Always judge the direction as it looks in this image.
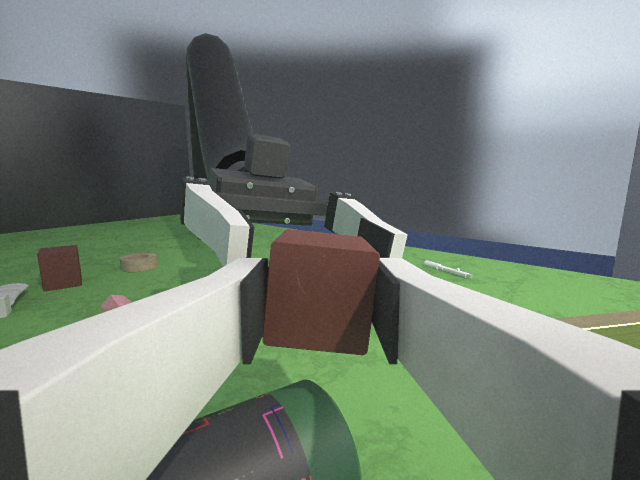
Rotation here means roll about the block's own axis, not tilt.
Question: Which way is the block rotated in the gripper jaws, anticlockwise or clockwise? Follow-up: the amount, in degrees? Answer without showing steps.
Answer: 6° clockwise
